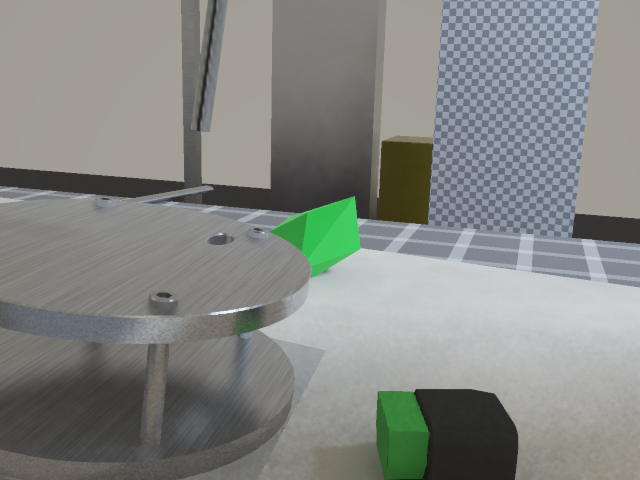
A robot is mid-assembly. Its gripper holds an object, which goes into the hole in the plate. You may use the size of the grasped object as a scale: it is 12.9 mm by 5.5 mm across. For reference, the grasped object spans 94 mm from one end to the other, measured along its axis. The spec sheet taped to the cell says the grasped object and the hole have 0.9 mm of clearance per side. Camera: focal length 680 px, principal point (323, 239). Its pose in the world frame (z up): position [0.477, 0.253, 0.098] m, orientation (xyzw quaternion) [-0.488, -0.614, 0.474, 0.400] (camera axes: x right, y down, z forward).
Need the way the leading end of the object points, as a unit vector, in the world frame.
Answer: [0.08, -0.12, -0.99]

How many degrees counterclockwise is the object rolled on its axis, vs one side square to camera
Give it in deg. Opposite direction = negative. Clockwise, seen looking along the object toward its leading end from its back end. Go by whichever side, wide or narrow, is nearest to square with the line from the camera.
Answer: -3

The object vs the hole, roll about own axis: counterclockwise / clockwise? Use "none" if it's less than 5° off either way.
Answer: Counterclockwise

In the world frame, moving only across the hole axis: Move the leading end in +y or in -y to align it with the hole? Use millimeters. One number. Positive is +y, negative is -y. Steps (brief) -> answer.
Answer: Move right ≈ 9.5 mm, along [-0.34, 0.93, -0.11]
Move away from the camera ≈ 13.9 mm, along [-0.94, -0.34, 0.04]
y: 9.5 × 0.93 + 13.9 × -0.34 = 4.1 mm
Answer: 4.1

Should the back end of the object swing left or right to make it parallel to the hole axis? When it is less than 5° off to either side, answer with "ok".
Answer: ok

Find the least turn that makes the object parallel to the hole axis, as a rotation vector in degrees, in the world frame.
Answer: [0, 5, -1]

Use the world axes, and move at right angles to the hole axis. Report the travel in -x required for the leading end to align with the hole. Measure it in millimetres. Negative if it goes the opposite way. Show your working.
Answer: Move right ≈ 9.5 mm, along [-0.34, 0.93, -0.11]
Move away from the camera ≈ 13.9 mm, along [-0.94, -0.34, 0.04]
x: 9.5 × -0.34 + 13.9 × -0.94 = -16.3 mm
Answer: 16.3

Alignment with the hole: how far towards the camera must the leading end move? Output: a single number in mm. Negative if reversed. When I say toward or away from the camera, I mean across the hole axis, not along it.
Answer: -13.9

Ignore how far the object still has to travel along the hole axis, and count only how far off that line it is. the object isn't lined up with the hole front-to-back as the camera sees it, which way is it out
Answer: forward, toward the camera

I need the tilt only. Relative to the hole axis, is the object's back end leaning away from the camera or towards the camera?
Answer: Away

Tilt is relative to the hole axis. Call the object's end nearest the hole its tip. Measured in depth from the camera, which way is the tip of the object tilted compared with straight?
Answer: Toward the camera

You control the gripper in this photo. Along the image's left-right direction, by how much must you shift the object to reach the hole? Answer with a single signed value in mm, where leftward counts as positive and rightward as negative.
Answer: -9.5 mm

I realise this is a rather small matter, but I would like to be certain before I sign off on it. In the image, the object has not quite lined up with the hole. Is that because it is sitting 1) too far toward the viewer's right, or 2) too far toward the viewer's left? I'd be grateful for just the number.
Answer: 2
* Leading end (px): (200, 130)
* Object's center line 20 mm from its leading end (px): (210, 59)
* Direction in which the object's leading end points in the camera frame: [-0.17, 0.97, 0.17]
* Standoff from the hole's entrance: 35.4 mm
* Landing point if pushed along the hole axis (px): (188, 248)
